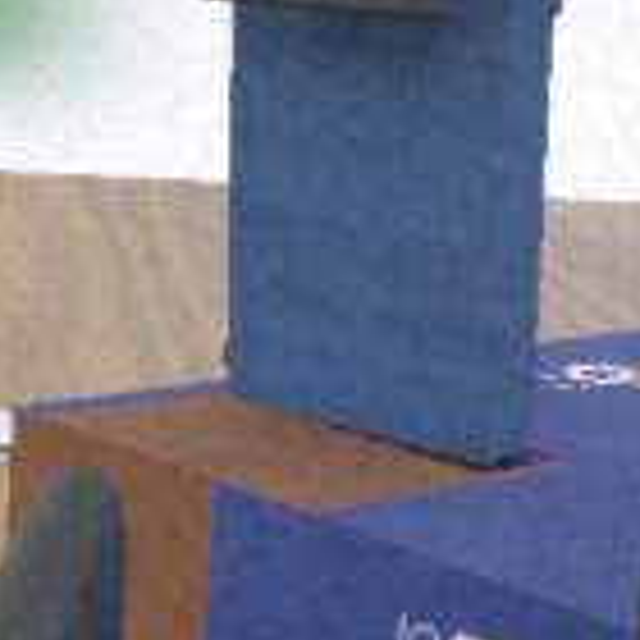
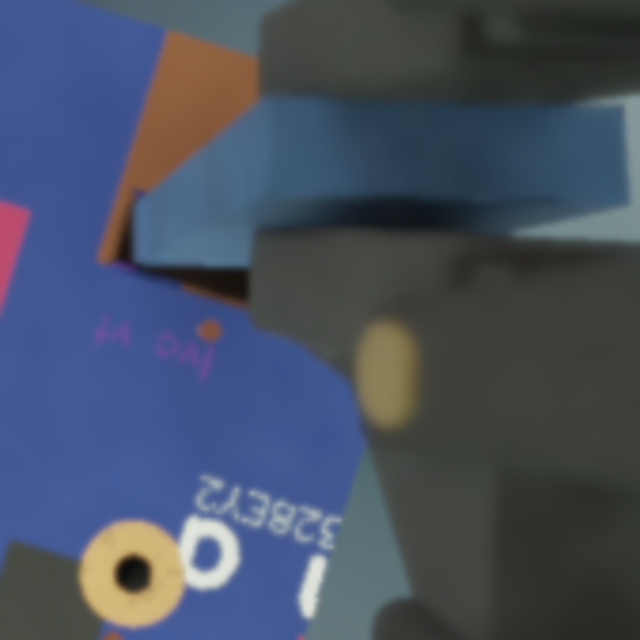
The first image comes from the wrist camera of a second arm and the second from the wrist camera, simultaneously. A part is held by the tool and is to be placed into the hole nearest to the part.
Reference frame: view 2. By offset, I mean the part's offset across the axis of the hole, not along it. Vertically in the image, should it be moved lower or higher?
Lower
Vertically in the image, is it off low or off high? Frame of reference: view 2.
High
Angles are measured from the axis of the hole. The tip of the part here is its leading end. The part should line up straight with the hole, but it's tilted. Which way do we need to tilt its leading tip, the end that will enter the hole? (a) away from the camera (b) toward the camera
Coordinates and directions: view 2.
b
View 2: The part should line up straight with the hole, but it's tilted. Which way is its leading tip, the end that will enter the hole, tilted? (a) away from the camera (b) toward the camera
a
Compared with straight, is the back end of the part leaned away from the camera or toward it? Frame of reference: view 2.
Toward the camera
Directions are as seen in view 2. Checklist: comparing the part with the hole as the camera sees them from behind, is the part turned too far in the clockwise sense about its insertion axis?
No
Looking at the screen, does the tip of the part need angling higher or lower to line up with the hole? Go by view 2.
Higher
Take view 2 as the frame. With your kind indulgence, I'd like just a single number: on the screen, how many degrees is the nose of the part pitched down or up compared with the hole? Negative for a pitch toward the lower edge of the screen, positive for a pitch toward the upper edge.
-9°
